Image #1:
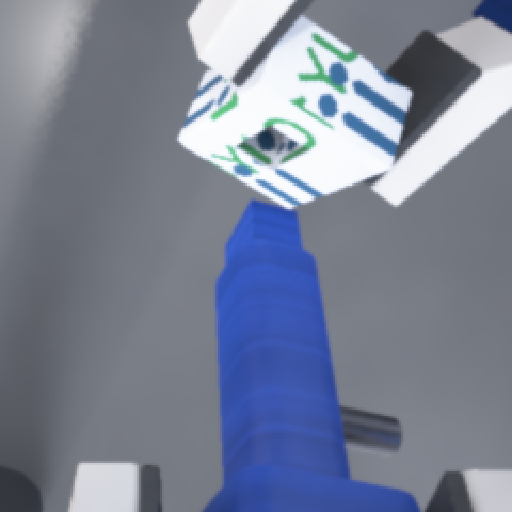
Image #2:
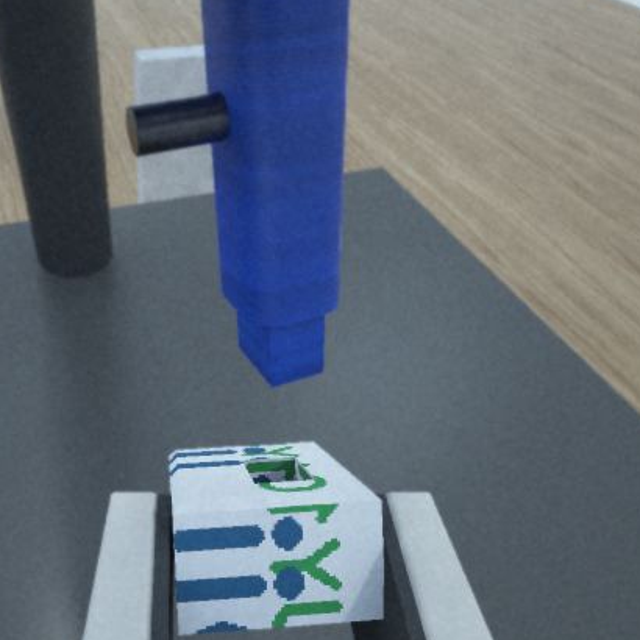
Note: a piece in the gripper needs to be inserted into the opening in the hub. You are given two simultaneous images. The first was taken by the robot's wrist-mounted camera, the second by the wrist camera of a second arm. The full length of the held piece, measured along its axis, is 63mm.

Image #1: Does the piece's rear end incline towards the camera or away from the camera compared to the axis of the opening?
Towards
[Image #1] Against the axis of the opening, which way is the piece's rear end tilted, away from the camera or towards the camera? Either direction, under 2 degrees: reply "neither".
Towards
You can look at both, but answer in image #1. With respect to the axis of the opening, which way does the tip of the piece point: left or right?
Left
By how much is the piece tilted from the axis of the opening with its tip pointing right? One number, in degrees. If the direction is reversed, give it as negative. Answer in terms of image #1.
-16
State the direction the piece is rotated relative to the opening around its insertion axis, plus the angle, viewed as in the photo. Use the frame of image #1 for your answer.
counterclockwise, 13°
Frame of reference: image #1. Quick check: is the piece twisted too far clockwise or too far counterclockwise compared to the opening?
counterclockwise
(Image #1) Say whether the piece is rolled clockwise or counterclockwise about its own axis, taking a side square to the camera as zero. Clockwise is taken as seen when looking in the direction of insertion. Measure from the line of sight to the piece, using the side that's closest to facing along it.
Clockwise
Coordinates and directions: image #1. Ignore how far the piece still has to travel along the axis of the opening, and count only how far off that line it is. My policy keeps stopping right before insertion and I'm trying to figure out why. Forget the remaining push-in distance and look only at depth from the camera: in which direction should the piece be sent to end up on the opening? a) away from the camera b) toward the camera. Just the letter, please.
a
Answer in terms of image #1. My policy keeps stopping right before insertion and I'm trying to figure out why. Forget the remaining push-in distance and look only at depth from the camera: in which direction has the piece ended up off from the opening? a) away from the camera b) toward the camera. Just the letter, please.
b
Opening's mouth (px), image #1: [271, 148]
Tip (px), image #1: [259, 227]
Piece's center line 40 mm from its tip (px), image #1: [284, 482]
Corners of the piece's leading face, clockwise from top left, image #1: [251, 198], [294, 210], [267, 253], [226, 243]
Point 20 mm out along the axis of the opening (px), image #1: [233, 257]
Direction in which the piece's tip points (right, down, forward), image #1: [0.04, -0.70, 0.71]
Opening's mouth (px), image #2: [276, 469]
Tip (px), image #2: [279, 360]
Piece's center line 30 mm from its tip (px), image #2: [274, 121]
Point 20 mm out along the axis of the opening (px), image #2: [270, 328]
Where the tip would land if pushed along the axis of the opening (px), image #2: [284, 480]
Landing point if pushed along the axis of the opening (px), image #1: [290, 139]
